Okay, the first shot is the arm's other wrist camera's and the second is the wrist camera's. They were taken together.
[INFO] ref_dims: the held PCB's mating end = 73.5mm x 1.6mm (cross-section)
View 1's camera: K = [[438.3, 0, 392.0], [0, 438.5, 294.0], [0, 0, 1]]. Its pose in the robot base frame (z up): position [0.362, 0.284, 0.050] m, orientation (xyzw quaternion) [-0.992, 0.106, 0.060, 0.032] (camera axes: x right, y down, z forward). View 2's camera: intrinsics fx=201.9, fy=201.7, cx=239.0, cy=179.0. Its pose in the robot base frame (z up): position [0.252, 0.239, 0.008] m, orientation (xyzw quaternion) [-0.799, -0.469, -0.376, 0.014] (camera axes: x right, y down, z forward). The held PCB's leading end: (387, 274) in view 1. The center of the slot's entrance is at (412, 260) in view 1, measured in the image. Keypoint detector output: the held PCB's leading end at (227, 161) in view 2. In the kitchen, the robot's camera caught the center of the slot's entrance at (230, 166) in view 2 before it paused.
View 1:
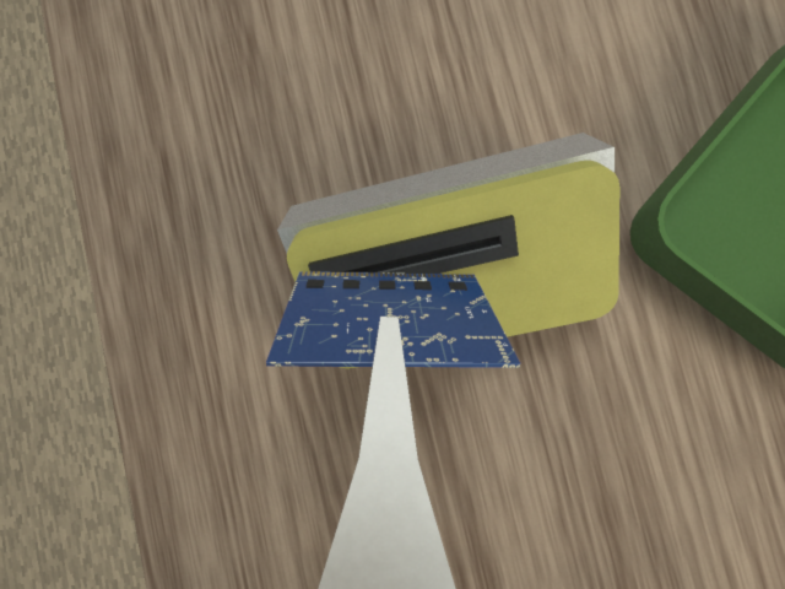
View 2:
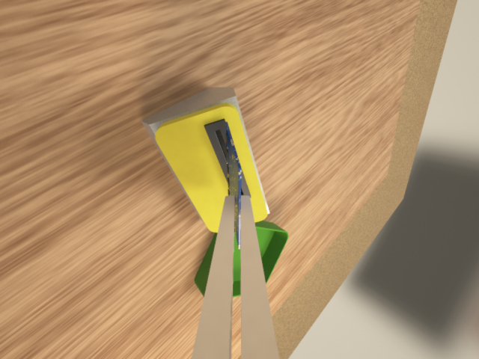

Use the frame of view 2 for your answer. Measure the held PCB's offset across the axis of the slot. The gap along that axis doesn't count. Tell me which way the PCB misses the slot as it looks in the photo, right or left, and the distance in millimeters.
Left, 2.3 millimeters
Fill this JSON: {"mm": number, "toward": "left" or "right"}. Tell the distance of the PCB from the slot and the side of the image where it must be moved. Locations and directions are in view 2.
{"mm": 2.3, "toward": "right"}
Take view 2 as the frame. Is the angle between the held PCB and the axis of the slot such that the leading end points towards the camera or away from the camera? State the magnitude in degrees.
towards, 2°
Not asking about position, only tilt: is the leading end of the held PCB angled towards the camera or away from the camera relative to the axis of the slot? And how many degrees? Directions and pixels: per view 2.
towards, 2°
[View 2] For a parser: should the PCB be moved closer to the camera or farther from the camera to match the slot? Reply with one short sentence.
It should be moved farther from the camera.
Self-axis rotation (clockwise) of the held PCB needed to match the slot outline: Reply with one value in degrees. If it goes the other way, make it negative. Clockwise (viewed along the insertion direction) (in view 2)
-16
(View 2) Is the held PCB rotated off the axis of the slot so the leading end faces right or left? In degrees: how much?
left, 4°
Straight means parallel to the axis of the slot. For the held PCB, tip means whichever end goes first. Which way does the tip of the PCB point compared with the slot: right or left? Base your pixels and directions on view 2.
Left
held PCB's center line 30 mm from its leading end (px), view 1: (390, 308)
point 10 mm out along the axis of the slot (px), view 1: (414, 271)
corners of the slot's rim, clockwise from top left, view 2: (215, 131), (219, 130), (243, 194), (239, 195)
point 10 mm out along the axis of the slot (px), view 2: (231, 172)
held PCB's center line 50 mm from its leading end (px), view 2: (236, 199)
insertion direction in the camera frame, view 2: [-0.10, -0.58, 0.81]
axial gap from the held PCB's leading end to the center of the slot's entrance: 7.9 mm
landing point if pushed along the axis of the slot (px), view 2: (227, 156)
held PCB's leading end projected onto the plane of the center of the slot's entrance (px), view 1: (387, 266)
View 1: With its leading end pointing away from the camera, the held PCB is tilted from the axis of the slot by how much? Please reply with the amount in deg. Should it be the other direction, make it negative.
3
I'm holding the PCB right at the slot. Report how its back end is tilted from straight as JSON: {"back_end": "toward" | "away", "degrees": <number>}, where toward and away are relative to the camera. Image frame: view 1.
{"back_end": "toward", "degrees": 3}
